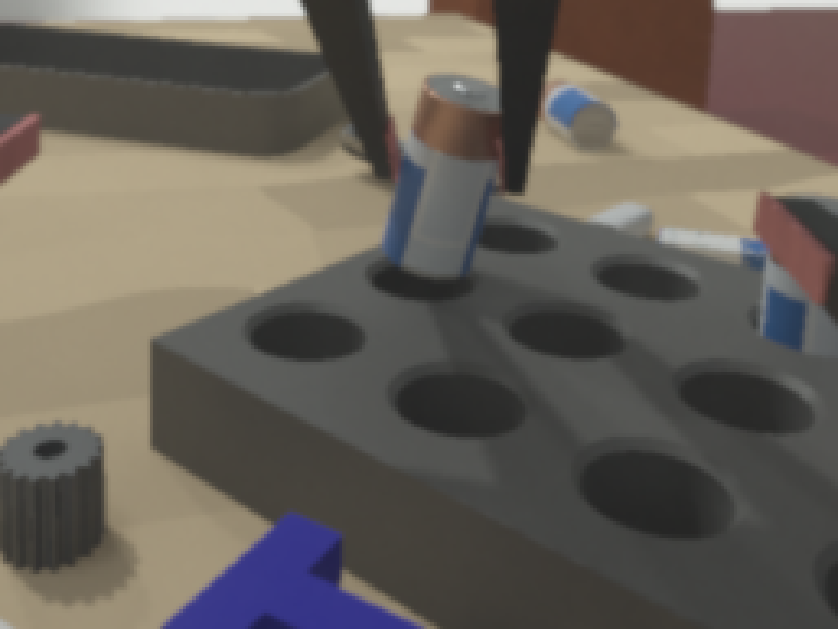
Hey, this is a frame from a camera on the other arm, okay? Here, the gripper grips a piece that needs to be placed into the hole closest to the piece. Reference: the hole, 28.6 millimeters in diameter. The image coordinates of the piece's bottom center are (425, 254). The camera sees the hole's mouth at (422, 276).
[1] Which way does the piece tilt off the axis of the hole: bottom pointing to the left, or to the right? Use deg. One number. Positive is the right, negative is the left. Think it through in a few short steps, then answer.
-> Bottom at (425, 254)
50 mm back along its center line: (470, 91)
If it were straight, that would be at (433, 79)
The difference has a component of 37.2 px to the right
At about 3.73 px/mm, that's 37.2 / 3.73 = 10.0 mm
Its back end leans asin(10.0 / 50) = 12° that way, so its bottom points to the left
So: -12
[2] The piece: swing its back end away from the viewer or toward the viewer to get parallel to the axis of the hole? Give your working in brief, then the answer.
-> If it were straight, the piece would be seen about 68° from end-on
It's seen about 62° from end-on
Its back end leans 68 - 62 = 6° toward the viewer, so its bottom points away from the viewer
So: Away
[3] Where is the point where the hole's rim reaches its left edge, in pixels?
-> (371, 273)
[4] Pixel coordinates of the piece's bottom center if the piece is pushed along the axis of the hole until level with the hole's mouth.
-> (424, 273)
